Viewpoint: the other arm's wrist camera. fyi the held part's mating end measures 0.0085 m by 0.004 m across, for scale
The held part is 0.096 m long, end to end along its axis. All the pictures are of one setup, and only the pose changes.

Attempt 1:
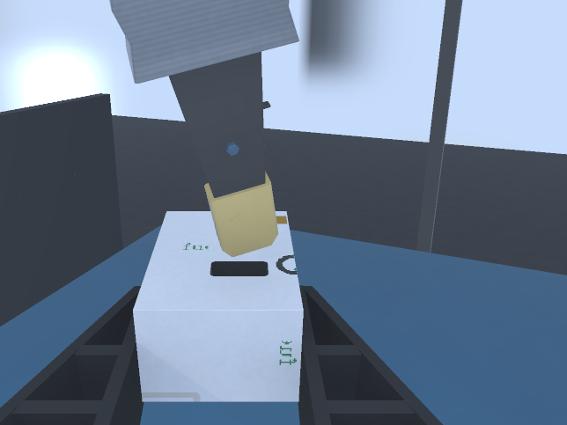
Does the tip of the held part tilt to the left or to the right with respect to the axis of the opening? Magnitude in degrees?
8° right
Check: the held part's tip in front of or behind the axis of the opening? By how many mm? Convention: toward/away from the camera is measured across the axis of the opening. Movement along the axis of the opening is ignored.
0.6 mm in front
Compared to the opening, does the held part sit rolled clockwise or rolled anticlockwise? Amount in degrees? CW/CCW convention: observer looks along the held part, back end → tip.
15° anticlockwise
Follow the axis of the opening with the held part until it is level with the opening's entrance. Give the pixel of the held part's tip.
[249, 270]
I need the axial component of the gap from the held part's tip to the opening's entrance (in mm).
4.5

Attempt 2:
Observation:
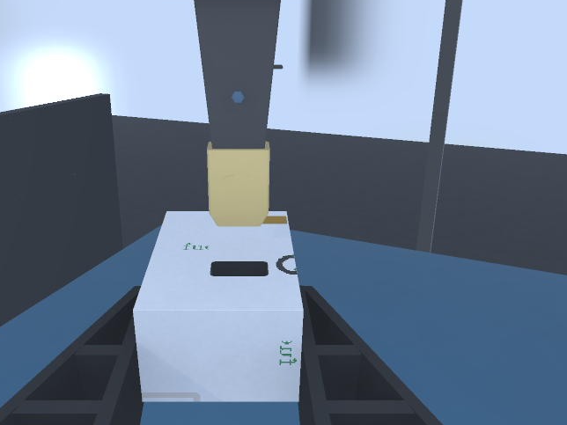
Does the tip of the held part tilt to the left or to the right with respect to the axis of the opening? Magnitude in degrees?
0°
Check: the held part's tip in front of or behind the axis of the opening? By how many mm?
0.0 mm
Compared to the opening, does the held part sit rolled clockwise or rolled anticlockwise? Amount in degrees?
0°
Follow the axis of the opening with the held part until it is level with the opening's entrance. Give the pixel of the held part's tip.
[239, 268]
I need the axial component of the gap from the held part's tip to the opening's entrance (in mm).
7.9
